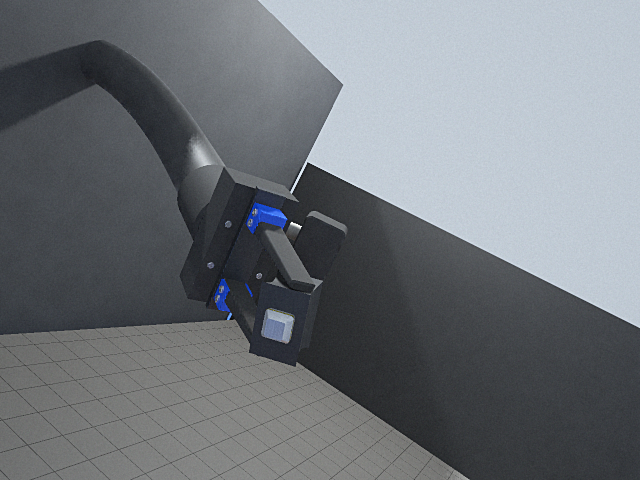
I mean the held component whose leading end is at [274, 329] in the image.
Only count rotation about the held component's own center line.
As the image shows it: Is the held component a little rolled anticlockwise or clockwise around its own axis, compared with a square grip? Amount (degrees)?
Anticlockwise, 13°

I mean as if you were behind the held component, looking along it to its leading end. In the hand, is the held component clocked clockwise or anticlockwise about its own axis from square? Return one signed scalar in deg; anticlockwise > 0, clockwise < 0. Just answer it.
-13

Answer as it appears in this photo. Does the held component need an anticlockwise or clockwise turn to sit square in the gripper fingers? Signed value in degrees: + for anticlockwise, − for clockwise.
-13
